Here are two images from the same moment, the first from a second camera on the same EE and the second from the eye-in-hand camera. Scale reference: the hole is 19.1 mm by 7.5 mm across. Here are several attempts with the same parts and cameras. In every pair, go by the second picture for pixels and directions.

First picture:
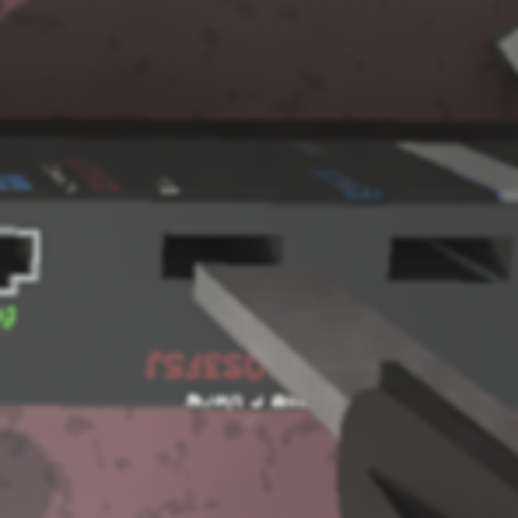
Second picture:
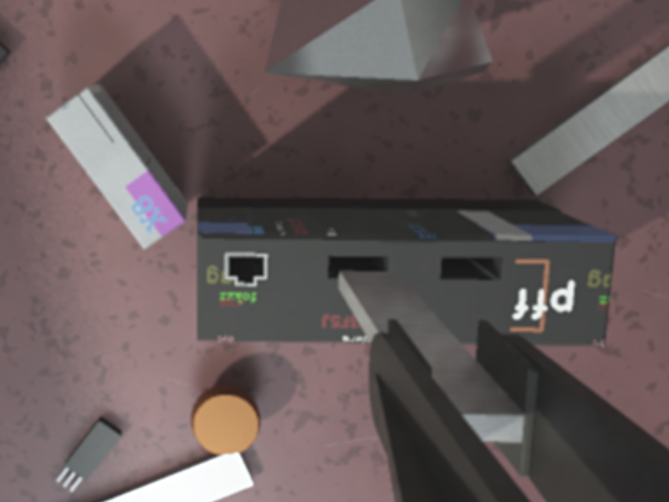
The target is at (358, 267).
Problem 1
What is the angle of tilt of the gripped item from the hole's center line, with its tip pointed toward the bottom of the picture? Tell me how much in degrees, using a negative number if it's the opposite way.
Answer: 0

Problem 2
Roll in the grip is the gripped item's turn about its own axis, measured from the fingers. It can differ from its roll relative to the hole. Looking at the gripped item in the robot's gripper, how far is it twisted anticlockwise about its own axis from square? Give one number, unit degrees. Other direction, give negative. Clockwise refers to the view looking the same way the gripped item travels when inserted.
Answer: 0

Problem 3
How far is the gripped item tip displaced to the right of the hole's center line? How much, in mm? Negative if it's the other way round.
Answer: 0.0

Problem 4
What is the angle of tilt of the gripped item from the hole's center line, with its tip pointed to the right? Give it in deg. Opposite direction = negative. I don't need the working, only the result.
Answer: 0

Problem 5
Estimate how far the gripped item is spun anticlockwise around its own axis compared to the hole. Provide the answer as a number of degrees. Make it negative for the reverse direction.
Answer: 0
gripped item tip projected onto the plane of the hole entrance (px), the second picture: (358, 267)
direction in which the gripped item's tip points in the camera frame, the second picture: [0.03, -0.17, 0.99]

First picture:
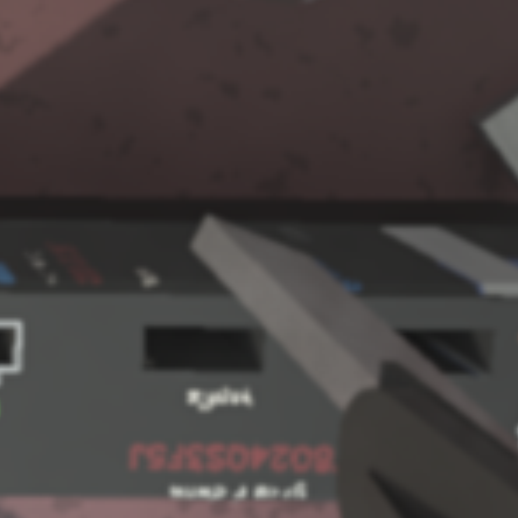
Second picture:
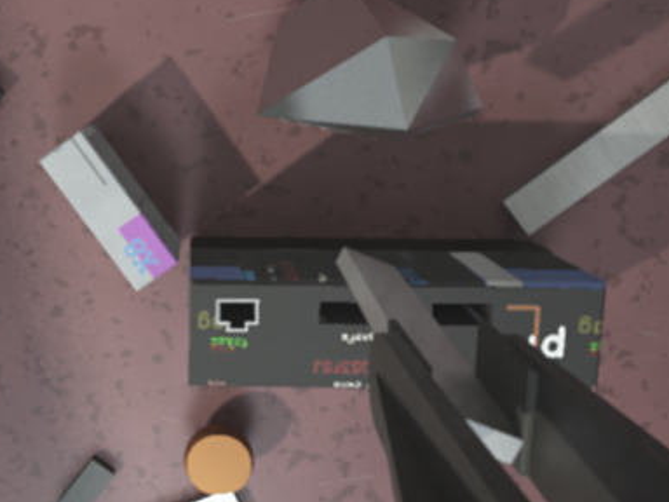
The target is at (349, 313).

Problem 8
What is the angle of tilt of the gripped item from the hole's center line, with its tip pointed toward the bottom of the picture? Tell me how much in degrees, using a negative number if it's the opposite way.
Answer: -5

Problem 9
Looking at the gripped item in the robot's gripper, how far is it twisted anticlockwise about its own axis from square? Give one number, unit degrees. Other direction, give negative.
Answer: -22

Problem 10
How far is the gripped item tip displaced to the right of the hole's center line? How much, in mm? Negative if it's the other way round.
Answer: 2.0

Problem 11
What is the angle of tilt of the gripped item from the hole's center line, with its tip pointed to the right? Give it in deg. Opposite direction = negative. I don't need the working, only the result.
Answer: -1

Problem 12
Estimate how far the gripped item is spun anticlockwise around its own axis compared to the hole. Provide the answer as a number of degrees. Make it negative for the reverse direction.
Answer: -22
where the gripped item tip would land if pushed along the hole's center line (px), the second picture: (357, 254)
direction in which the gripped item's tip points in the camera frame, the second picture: [0.02, -0.24, 0.97]
